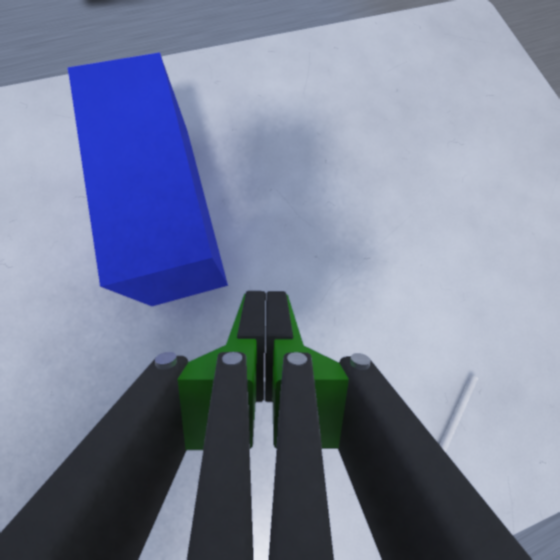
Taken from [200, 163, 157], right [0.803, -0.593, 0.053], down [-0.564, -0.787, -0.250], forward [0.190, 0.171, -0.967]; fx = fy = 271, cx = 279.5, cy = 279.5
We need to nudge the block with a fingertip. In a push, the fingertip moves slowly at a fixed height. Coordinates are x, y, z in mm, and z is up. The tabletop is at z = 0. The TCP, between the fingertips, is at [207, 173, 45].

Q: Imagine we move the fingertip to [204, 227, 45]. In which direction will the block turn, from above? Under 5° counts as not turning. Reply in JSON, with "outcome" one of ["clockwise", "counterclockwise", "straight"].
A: {"outcome": "straight"}
